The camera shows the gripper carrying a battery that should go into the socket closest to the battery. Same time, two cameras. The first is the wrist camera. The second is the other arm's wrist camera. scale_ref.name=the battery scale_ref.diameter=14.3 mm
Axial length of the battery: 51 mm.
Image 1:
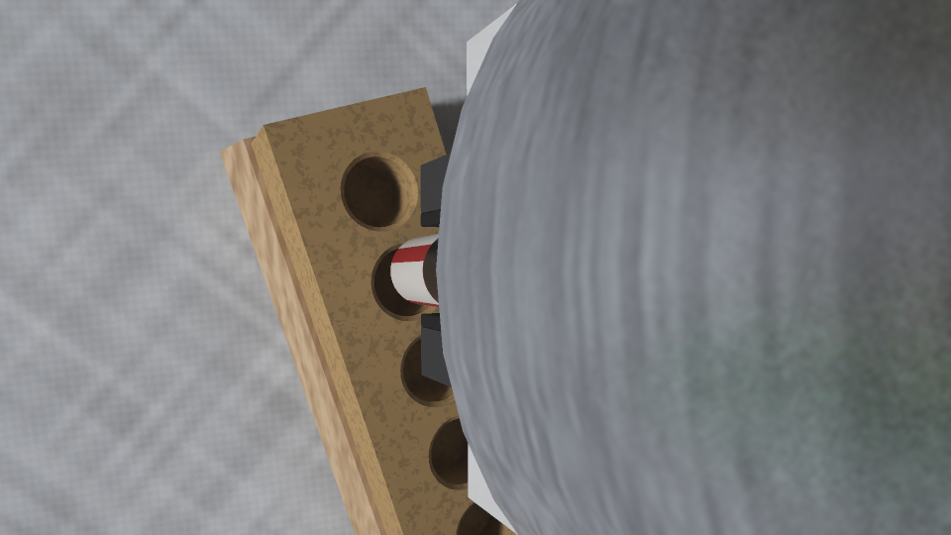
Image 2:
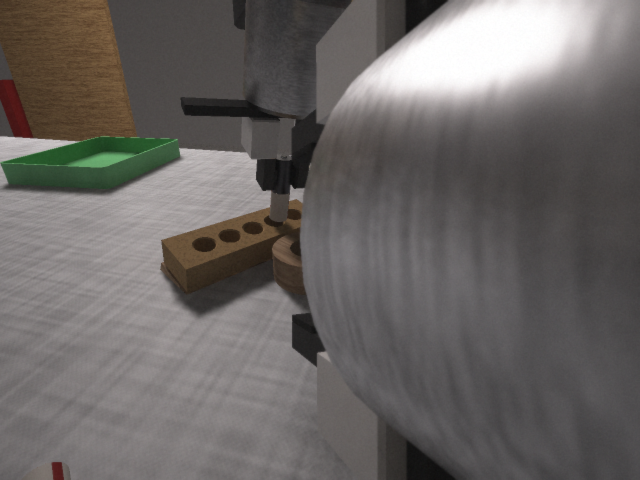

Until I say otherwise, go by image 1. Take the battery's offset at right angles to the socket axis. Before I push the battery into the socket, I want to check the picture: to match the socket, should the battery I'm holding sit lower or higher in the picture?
lower
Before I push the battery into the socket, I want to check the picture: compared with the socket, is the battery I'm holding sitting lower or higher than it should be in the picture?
higher
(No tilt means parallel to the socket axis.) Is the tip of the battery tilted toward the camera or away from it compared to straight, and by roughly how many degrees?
Away from the camera, 4°
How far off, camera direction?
2 mm too far from the camera.
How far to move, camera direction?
2 mm toward the camera.
